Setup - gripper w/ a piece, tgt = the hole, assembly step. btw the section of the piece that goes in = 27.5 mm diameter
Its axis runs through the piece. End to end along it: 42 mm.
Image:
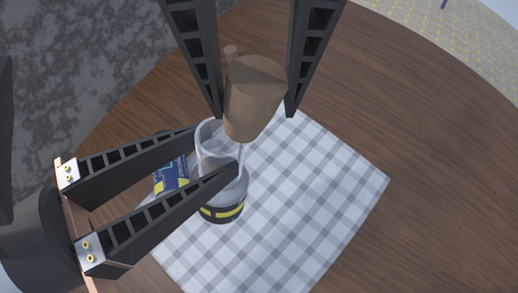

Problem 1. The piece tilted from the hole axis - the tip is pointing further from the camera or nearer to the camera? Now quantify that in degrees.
4° further
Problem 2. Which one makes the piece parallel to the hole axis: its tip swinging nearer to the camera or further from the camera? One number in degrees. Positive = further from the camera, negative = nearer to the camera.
-4
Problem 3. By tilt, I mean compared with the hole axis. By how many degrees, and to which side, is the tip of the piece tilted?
5° to the left
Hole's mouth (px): (220, 135)
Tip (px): (242, 127)
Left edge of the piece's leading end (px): (224, 125)
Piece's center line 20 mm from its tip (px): (249, 105)
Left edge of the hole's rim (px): (198, 133)
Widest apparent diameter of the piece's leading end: 36 px
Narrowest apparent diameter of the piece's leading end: 29 px
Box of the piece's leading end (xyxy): [224, 113, 259, 143]
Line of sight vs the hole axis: 37°
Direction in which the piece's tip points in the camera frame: [-0.24, 0.49, 0.84]
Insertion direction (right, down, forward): [-0.15, 0.56, 0.82]
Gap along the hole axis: 9.5 mm
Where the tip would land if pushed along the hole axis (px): (240, 137)
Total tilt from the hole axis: 7°
